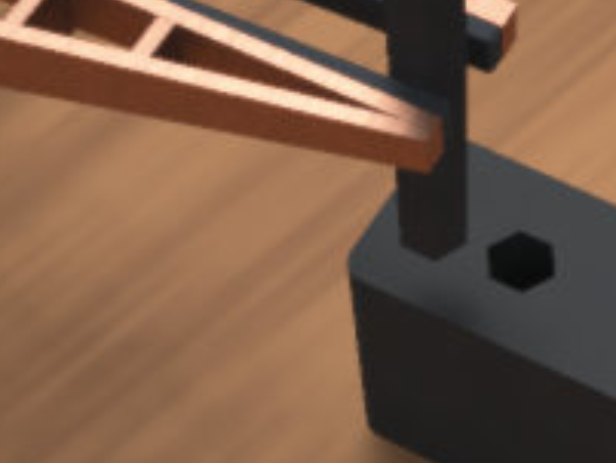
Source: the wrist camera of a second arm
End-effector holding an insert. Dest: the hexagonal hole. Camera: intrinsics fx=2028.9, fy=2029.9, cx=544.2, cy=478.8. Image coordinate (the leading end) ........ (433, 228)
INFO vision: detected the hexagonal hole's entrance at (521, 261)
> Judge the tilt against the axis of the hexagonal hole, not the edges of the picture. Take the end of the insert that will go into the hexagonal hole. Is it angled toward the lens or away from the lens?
Away from the lens

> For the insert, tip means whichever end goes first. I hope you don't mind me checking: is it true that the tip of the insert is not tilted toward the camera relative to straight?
Yes

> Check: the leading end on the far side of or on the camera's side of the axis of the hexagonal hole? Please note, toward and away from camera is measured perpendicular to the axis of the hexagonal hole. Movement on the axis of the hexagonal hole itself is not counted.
camera's side

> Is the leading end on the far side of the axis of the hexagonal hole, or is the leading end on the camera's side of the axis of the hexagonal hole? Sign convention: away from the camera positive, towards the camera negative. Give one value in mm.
-3.4

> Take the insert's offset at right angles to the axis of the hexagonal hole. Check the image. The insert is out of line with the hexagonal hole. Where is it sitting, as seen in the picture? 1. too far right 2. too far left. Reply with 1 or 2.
2

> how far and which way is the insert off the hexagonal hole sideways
10.3 mm left

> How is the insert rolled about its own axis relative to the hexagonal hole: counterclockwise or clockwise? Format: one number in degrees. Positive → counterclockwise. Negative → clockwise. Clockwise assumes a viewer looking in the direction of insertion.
2
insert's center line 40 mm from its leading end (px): (425, 32)
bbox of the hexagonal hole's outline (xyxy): [487, 232, 554, 291]
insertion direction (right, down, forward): [-0.01, 0.48, 0.88]
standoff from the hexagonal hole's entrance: 11.9 mm
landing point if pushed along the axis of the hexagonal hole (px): (436, 286)
